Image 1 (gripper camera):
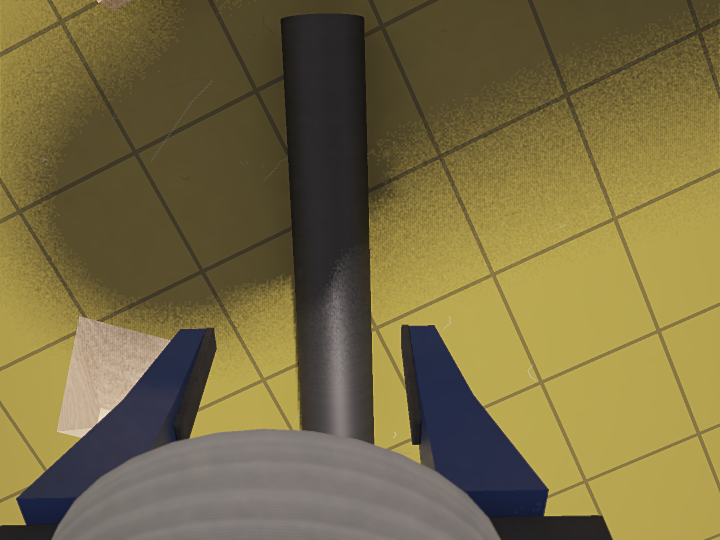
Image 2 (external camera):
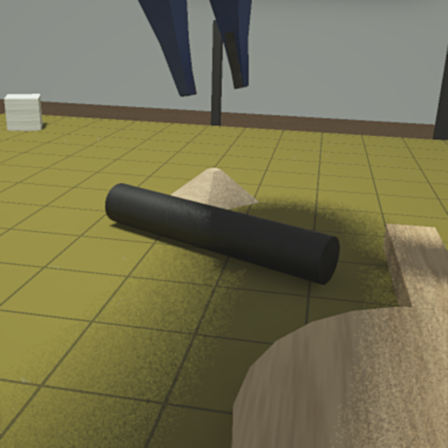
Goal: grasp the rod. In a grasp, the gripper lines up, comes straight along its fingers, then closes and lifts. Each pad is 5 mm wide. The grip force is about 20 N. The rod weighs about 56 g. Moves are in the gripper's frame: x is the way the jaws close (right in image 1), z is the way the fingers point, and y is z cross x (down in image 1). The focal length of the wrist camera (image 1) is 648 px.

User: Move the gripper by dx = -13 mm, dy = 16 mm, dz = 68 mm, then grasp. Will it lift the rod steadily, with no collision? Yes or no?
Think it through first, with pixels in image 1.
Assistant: Open fingertips: [220, 252] and [343, 250]
Their height above the table: 14 mm
Way in: a finger hits the rod at [344, 271].
Answer: No
